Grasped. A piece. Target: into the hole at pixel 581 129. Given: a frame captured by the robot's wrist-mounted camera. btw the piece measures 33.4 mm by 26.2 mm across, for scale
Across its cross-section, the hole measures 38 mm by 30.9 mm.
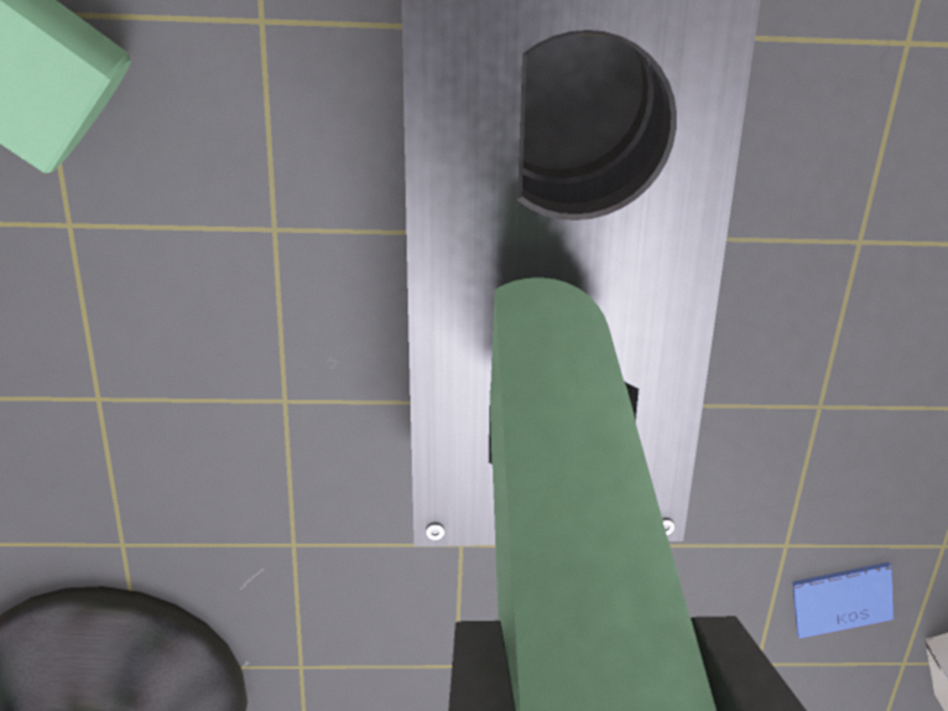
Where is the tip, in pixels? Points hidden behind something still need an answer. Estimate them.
(535, 345)

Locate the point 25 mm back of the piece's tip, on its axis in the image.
(542, 404)

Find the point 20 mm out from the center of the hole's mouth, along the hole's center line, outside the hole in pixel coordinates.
(595, 159)

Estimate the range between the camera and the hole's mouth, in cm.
21.5 cm

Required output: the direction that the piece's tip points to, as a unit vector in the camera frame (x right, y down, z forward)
[-0.01, -0.48, 0.88]

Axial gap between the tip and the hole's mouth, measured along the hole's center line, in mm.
10 mm

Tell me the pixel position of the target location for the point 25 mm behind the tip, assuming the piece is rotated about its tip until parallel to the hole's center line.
(547, 404)

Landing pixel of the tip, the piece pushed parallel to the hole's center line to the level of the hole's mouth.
(530, 324)

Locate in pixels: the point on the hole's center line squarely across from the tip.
(588, 144)

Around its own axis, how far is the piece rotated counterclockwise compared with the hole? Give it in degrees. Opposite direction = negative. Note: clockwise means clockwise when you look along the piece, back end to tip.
-1

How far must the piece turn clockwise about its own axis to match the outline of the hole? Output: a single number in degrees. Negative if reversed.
-1

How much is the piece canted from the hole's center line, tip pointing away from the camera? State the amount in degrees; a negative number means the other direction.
1

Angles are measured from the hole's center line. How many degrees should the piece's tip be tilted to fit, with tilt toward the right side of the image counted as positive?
-2°

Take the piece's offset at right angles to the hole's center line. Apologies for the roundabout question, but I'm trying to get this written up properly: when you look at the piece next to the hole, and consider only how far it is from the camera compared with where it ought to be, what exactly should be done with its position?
Move it closer to the camera

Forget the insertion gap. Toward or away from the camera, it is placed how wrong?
Too far away from the camera
